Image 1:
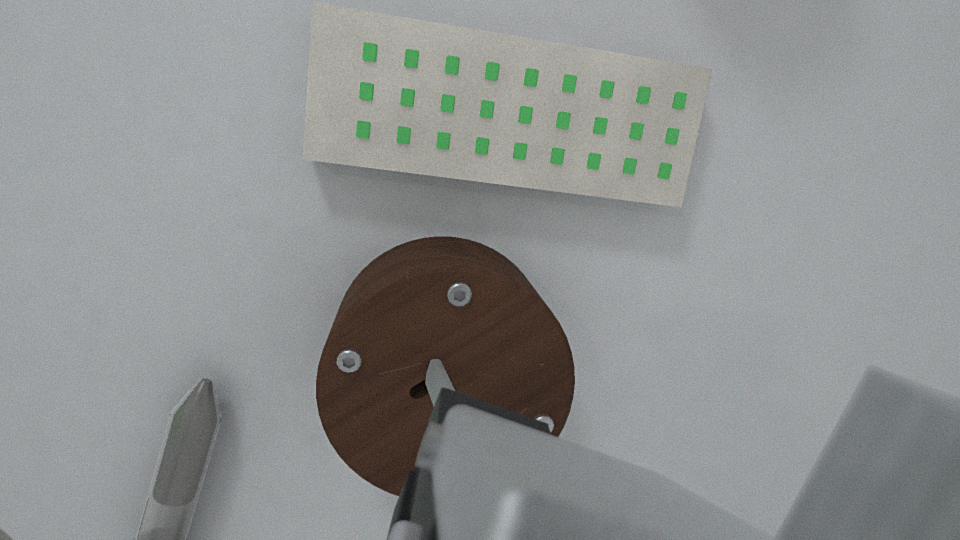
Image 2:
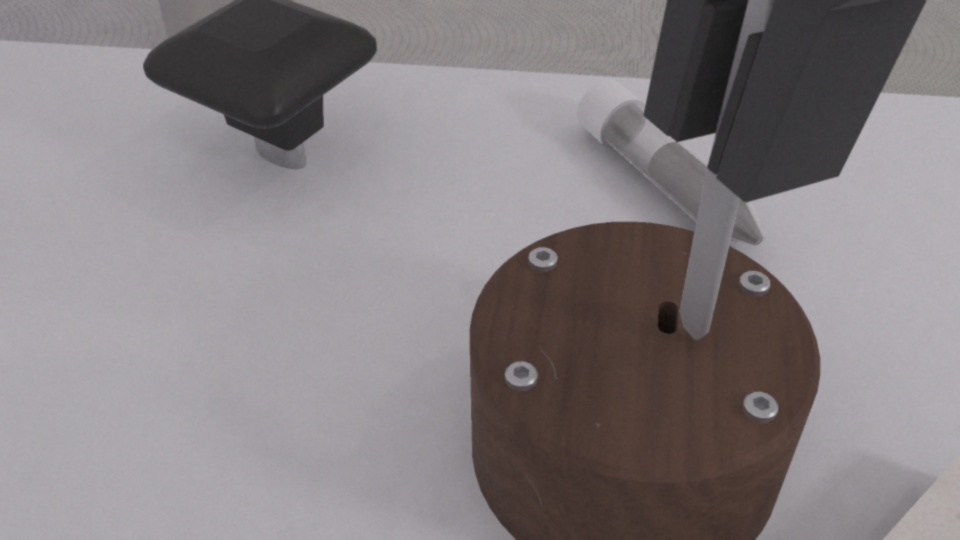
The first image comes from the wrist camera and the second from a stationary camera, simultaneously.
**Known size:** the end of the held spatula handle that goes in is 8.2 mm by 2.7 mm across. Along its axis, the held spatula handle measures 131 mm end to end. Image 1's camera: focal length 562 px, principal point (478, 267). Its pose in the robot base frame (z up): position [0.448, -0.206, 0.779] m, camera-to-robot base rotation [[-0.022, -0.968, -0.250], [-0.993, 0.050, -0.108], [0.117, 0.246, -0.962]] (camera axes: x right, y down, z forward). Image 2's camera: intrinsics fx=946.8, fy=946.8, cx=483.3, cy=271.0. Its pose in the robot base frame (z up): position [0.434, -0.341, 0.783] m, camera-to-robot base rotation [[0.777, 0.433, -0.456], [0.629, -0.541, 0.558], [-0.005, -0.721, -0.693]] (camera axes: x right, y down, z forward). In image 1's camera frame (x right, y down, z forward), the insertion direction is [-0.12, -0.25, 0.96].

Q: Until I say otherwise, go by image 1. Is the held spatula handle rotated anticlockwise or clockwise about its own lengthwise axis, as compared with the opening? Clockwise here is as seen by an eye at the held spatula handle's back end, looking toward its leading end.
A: anticlockwise

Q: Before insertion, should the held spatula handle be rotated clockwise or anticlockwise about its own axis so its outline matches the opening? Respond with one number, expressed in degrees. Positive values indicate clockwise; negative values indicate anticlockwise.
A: 40

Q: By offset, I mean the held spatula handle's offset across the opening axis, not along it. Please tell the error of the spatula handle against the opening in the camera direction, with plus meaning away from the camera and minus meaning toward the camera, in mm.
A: -6.7 mm

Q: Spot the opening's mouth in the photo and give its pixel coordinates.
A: (425, 387)

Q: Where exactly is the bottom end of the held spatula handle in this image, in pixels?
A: (431, 367)

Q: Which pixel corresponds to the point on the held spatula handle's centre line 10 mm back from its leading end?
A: (436, 381)

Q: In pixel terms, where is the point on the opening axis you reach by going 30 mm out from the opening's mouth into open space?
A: (428, 445)

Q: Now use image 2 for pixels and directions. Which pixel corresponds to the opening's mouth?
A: (668, 317)

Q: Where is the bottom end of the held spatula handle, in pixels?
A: (691, 331)

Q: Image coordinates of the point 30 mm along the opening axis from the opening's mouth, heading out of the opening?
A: (687, 212)

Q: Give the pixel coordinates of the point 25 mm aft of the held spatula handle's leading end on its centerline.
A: (707, 255)

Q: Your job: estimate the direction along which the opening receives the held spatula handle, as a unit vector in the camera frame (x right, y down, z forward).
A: [0.01, 0.72, 0.69]

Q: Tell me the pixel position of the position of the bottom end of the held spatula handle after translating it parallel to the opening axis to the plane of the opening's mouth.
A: (690, 336)

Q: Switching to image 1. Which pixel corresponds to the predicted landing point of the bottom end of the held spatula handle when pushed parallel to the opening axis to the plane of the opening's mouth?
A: (431, 365)
